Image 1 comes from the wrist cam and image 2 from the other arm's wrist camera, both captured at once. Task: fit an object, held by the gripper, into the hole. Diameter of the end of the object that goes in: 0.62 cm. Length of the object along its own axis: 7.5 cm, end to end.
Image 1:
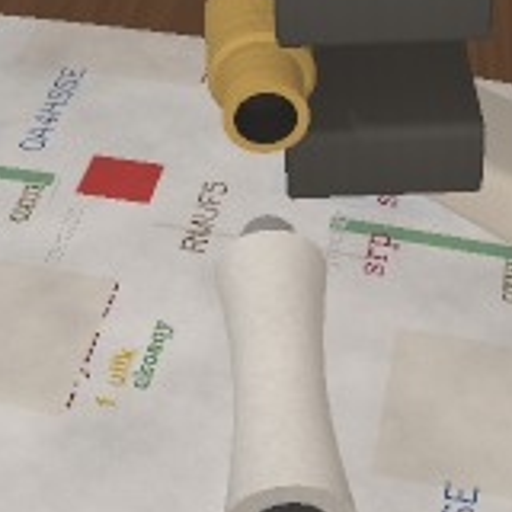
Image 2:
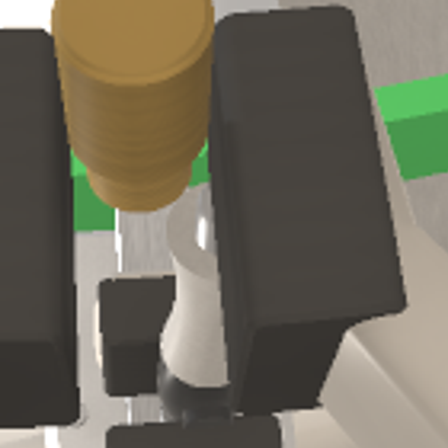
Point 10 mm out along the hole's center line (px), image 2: [141, 216]
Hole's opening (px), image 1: [265, 118]
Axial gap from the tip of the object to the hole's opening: 9.7 mm
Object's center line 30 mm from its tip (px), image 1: [284, 441]
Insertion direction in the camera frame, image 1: [-0.04, -0.73, 0.68]
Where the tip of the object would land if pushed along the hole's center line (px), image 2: [231, 151]
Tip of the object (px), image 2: [228, 200]
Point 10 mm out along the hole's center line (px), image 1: [271, 174]
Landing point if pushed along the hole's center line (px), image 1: [262, 179]
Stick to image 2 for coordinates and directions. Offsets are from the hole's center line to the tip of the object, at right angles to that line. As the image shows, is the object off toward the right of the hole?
Yes
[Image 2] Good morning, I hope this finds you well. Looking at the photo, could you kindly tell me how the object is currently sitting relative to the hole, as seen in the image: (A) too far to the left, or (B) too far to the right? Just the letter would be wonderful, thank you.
B
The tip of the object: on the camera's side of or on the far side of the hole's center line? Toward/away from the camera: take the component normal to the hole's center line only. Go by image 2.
Far side
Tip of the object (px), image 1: [267, 233]
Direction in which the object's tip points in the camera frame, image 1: [-0.03, -0.72, 0.70]
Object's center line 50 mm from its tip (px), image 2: [204, 370]
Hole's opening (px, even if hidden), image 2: [139, 167]
